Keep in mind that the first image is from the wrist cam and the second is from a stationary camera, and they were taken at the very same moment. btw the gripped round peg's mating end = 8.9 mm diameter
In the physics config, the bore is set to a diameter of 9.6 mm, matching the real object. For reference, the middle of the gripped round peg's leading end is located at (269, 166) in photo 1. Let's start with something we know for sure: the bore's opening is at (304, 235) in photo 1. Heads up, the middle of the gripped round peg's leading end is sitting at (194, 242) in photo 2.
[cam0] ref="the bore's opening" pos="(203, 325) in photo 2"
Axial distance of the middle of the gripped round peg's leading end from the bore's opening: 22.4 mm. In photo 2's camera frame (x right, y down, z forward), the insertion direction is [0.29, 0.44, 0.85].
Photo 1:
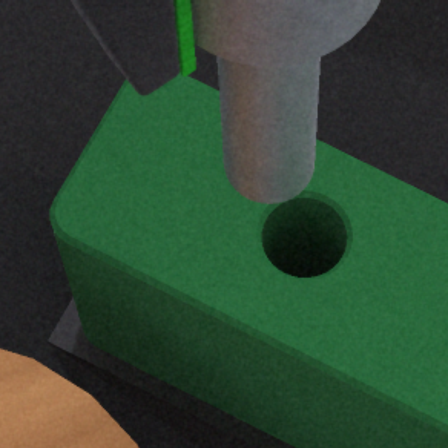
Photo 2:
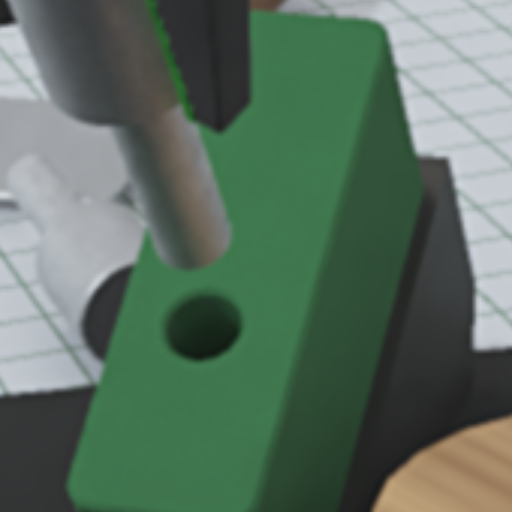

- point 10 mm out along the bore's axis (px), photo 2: (187, 281)
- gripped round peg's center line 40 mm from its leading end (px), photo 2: (118, 29)
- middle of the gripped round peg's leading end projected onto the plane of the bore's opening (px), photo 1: (269, 257)
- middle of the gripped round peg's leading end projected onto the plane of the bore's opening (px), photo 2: (231, 344)
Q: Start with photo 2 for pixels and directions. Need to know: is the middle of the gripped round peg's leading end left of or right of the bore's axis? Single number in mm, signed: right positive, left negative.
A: 2
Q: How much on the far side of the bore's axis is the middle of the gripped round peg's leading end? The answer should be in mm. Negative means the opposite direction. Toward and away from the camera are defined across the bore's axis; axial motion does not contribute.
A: -4
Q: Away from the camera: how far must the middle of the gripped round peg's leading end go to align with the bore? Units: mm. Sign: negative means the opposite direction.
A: 4
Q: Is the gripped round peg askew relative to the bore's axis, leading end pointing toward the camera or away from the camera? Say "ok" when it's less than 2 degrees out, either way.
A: ok
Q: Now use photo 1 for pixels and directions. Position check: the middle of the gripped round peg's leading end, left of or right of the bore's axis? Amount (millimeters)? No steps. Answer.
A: left, 4 mm
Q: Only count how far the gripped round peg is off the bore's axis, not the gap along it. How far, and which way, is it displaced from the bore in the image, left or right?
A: 4 mm left
